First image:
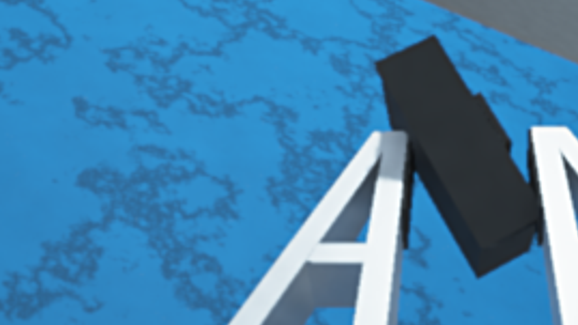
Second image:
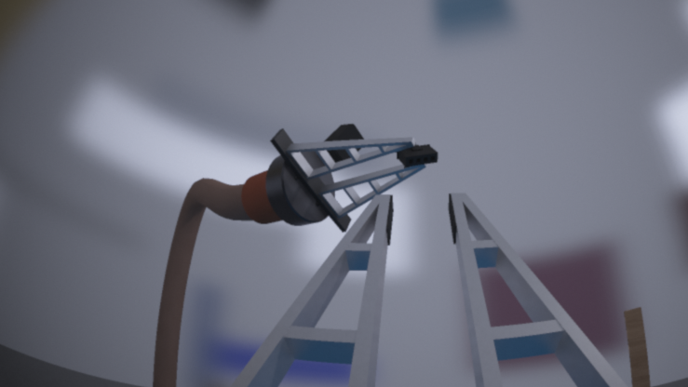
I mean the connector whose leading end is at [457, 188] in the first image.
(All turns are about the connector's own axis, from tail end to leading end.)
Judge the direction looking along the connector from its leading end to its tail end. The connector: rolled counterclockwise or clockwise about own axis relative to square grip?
clockwise
